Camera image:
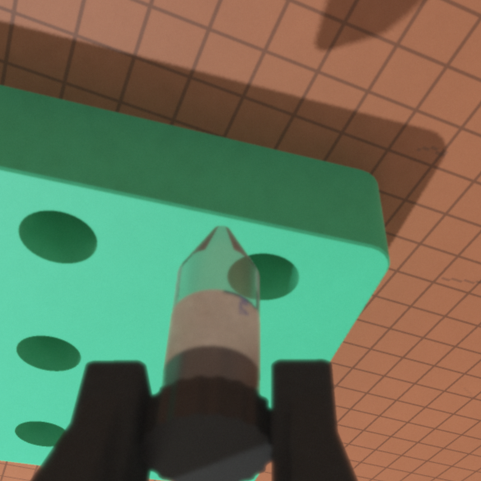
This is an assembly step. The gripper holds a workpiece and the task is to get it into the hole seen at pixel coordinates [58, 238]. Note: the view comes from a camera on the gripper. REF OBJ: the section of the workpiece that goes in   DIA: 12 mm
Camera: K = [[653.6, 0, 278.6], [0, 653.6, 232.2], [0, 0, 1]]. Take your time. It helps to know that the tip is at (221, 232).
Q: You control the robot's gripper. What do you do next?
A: Tilt the workpiece's rear end 7° to the far side, pivoting on its tip. Move the workpiece 26.2 mm left and 19.4 mm to the far side. Then push it straight in.
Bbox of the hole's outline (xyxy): [18, 210, 97, 263]
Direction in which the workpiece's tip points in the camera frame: [-0.02, -0.63, 0.78]
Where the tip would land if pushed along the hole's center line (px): (225, 193)
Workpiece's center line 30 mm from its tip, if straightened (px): (207, 401)
